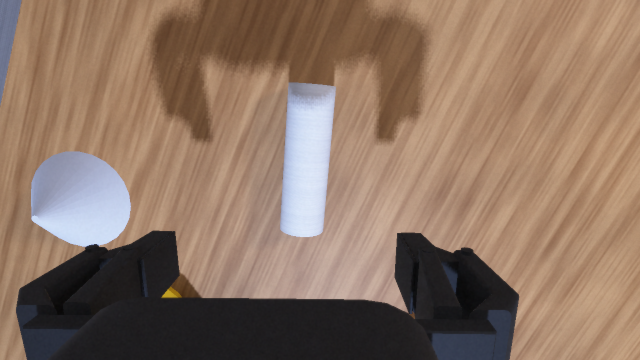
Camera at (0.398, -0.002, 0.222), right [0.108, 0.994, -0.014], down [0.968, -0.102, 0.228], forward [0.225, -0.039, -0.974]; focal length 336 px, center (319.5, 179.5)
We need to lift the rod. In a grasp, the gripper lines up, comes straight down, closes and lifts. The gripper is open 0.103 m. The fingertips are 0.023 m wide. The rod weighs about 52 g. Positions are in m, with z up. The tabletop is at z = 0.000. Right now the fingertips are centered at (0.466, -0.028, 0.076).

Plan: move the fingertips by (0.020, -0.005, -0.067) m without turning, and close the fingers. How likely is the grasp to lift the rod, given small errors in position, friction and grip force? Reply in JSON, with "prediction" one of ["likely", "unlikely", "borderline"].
{"prediction": "unlikely"}

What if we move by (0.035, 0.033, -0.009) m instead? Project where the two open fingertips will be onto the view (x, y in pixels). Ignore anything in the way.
(260, 301) and (459, 303)

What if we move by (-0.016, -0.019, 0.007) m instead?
(122, 231) and (354, 233)

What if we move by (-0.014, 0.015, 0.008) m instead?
(195, 228) and (430, 230)

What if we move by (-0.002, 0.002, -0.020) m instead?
(196, 232) and (390, 233)

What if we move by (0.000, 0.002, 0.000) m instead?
(181, 253) and (399, 254)

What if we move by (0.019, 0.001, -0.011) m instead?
(196, 277) and (395, 279)
